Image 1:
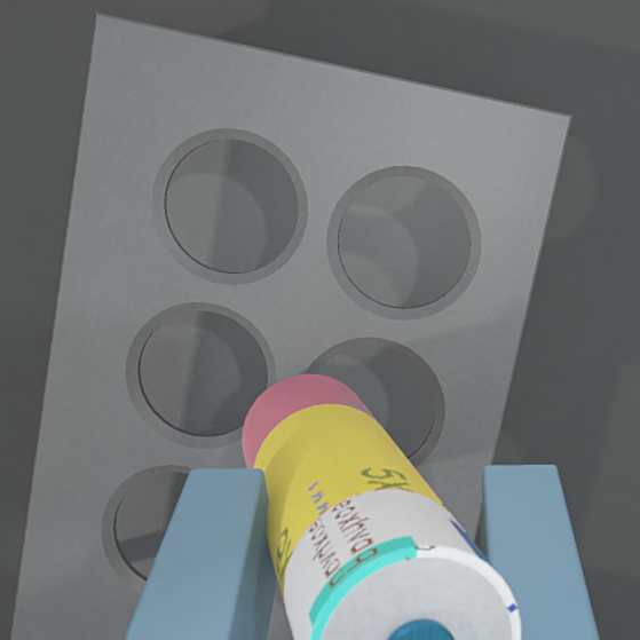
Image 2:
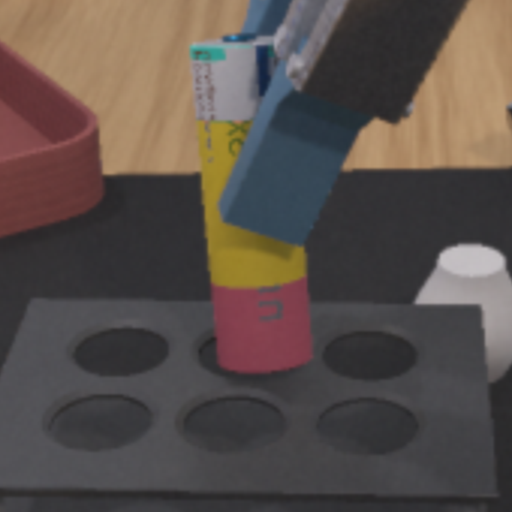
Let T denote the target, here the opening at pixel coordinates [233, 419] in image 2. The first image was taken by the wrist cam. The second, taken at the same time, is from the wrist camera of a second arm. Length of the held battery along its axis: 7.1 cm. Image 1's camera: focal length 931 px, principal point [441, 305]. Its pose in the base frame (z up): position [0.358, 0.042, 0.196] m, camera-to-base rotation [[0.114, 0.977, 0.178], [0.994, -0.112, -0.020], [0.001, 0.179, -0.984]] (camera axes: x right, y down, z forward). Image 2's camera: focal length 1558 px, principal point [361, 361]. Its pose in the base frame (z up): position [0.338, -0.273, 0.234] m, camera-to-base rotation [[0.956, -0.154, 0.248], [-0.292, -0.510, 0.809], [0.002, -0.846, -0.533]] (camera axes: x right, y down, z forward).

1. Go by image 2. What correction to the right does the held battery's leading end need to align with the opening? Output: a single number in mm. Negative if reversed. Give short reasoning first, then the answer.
Leading end at [265, 360], opening at [233, 419]
Gap along the axis ≈ 2.9 mm
Pushed straight in, it lands at [266, 371]
Its miss has a component of 34.3 px to the right
Scale that way ≈ 4.59 px/mm
Offset = 34.3 / 4.59 = 7.5 mm
Final answer: -7.5

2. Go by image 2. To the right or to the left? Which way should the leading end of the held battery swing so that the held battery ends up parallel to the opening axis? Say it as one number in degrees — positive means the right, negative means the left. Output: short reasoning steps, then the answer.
Leading end at [265, 360]
50 mm back along its center line: [247, 136]
If it were straight, that would be at [258, 154]
The difference has a component of 9.8 px to the left
At about 4.78 px/mm, that's 9.8 / 4.78 = 2.1 mm
Its rear end leans asin(2.1 / 50) = 2° that way, so its leading end points to the right
Final answer: -2

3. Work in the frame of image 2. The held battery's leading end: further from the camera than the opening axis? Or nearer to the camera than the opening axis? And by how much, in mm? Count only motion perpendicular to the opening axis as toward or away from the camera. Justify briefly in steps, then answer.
Image 2: leading end at [265, 360], opening at [233, 419]
Image 1: leading end at [306, 435], opening at [201, 376]
Let g be the gap along the axis, d the offset away from image 2's camera, and s the offset to the right in image 2
s ≈ 7.5 mm
In image 2 it looks 12.7 mm out along the axis: 0.83 g + 0.56 d - 0.01 s = 12.7
In image 1 it looks -4.7 mm out along the axis: 0.35 g - 0.6 d + 0.72 s = -4.7
Solving: g = 2.9 mm, d = 18.5 mm
Final answer: Further, 18.5 mm

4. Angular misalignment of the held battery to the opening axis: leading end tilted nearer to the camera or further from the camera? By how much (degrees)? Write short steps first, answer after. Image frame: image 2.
If it were straight, the held battery would be seen about 58° from end-on
It's seen about 74° from end-on
Its rear end leans 74 - 58 = 16° further from the camera, so its leading end points nearer to the camera
Final answer: Nearer, 16 degrees
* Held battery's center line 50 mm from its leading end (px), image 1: [371, 563]
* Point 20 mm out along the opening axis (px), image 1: [166, 411]
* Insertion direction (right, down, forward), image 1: [0.00, -0.18, 0.98]
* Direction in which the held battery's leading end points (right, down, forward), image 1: [-0.28, -0.16, 0.95]
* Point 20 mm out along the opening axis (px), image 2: [229, 339]
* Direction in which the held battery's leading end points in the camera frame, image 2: [0.06, 0.96, 0.28]
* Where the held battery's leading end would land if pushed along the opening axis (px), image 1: [309, 430]

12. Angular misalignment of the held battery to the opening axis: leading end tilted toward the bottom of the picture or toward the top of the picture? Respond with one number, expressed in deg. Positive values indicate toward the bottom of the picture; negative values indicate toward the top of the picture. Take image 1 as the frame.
1
